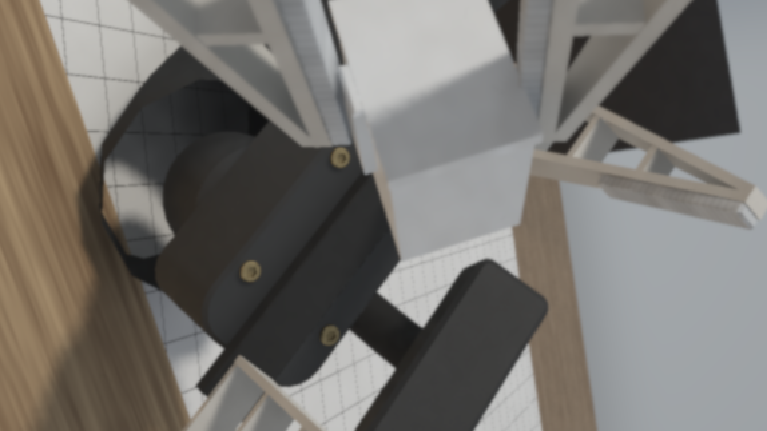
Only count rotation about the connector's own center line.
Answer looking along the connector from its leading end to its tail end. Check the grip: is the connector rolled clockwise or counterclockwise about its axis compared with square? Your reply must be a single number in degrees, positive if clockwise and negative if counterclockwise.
18
